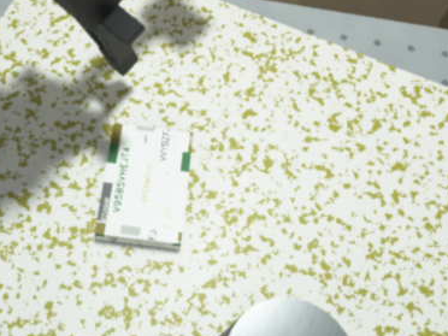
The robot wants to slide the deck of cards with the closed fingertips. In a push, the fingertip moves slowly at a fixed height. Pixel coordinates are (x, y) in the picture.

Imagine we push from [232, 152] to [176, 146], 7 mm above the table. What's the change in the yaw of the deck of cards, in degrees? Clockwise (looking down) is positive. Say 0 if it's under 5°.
-21
